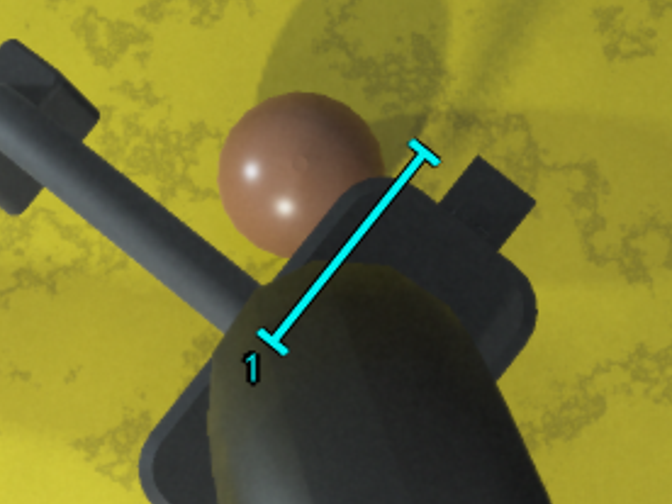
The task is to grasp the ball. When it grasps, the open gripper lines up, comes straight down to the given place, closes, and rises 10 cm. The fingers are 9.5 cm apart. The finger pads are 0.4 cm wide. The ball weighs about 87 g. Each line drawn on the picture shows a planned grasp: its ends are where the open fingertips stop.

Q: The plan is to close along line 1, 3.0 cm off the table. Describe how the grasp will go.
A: A finger catches its edge, and pushes it aside.
